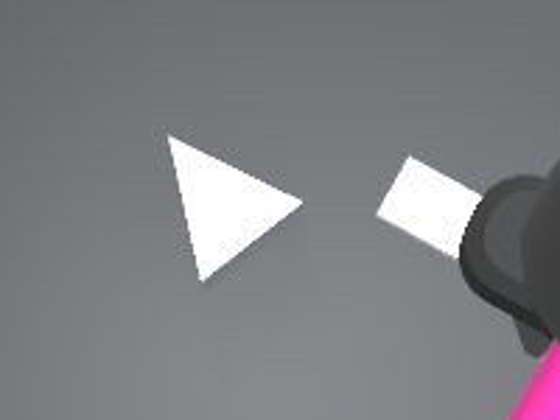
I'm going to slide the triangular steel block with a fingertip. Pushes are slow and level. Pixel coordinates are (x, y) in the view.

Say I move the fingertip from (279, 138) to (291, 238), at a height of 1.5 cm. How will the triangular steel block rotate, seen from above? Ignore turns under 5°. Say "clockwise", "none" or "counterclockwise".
clockwise
